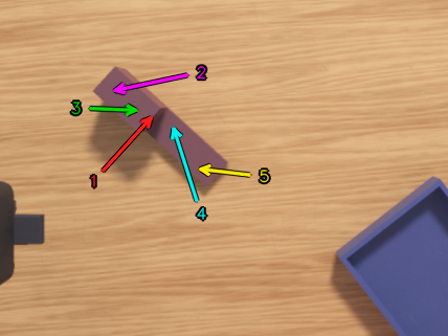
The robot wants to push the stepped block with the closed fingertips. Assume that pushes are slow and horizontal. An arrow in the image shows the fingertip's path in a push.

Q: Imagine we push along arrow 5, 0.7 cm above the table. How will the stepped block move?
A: It slides, and turns clockwise by about 10° (seen from above).
